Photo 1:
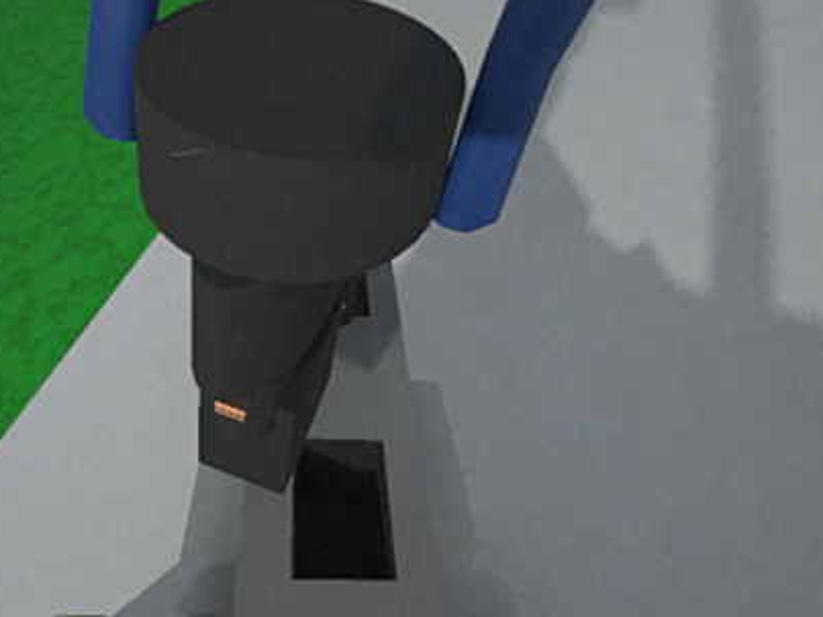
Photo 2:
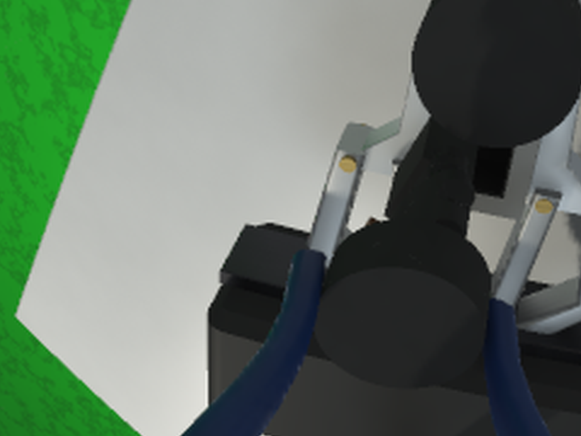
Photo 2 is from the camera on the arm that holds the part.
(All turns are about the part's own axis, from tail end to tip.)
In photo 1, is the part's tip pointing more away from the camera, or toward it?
away

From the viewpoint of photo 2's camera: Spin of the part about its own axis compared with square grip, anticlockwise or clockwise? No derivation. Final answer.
clockwise
